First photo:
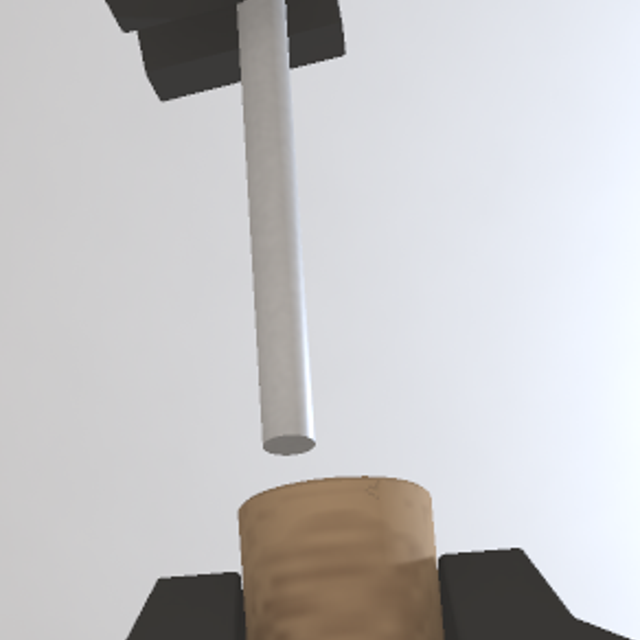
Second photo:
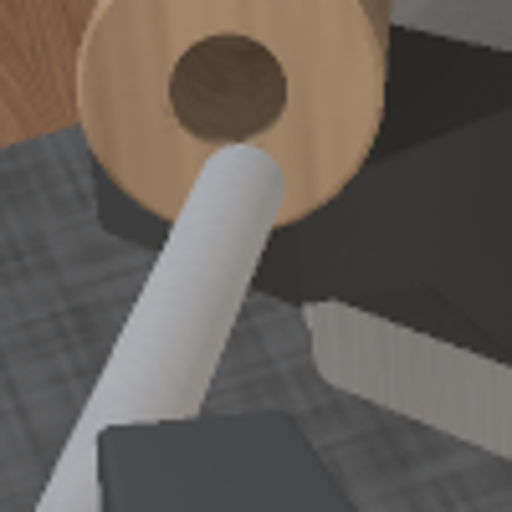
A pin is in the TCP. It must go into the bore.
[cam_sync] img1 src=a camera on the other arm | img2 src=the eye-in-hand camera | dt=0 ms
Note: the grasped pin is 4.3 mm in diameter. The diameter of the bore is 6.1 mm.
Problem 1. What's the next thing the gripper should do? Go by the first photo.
Tilt the pin's rear end 4.7° toward the camera, pivoting on its tip. Shift the pin 3 mm right and 1 mm away from the camera. Then guide it straight in.
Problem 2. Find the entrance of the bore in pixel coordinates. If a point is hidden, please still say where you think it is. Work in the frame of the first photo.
(334, 502)
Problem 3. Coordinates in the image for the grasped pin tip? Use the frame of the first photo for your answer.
(289, 445)
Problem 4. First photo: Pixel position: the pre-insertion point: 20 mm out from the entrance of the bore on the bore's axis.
(315, 269)
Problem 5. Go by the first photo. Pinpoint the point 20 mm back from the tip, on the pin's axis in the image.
(275, 223)
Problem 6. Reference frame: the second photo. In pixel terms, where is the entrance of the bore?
(228, 91)
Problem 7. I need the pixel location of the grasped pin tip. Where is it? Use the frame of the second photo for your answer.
(242, 185)
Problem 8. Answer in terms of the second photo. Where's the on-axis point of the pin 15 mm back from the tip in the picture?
(189, 305)
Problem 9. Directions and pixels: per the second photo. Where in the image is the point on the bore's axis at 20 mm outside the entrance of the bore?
(191, 241)
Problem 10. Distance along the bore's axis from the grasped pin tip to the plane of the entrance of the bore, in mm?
5 mm
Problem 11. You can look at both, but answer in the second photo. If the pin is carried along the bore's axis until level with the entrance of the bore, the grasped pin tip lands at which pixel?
(249, 151)
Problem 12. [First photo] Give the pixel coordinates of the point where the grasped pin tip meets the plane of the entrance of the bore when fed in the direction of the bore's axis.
(293, 503)
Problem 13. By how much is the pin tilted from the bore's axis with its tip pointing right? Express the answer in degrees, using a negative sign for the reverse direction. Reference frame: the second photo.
4.7
